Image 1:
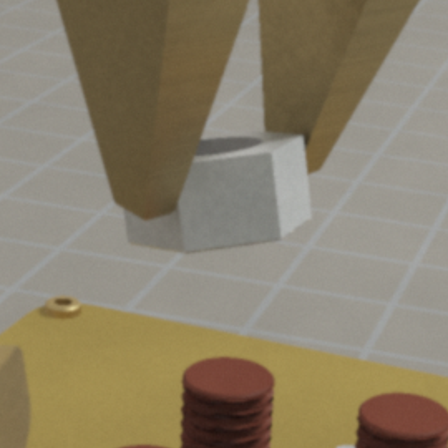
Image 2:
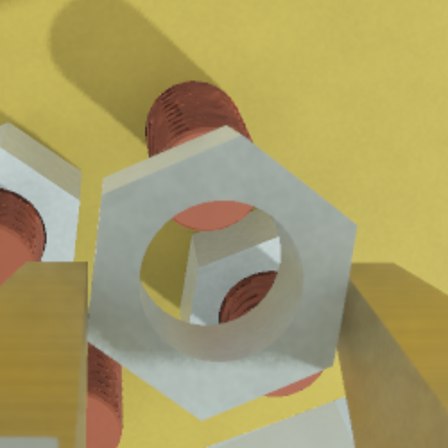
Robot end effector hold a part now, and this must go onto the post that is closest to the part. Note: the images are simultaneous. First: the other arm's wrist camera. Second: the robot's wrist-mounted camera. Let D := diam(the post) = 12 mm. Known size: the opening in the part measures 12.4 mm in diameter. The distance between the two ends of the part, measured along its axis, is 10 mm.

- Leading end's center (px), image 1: [221, 231]
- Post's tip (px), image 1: [228, 375]
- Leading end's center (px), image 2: [208, 254]
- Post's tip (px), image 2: [208, 181]
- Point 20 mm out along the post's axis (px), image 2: [231, 263]
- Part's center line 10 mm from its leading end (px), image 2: [221, 282]
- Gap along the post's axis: 20 mm
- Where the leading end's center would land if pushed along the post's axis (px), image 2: [190, 176]
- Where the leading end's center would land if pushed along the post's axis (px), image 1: [214, 378]
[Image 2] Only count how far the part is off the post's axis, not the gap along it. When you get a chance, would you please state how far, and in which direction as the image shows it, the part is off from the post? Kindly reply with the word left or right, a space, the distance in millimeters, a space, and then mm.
left 2 mm
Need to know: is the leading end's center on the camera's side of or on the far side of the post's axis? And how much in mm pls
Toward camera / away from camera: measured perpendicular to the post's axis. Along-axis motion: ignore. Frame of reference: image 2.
Camera's side, 1 mm
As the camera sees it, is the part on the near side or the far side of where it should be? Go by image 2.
the near side
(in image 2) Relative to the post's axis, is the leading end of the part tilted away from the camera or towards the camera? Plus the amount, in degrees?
Away, 13°
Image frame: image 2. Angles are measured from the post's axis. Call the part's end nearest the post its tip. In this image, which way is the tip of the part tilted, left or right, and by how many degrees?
Left, 3 degrees
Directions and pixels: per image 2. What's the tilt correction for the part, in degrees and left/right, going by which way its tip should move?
3° right
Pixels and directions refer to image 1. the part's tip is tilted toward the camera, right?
yes
